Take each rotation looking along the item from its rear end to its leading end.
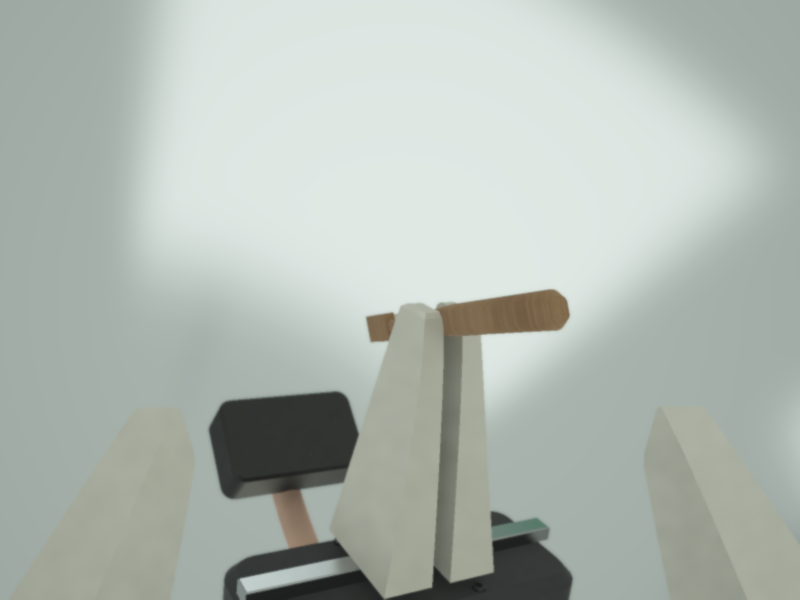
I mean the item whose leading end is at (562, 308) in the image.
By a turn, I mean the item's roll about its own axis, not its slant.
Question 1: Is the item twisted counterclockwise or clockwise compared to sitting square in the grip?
Clockwise
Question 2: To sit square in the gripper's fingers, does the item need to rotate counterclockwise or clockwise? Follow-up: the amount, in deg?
Counterclockwise, 8 deg
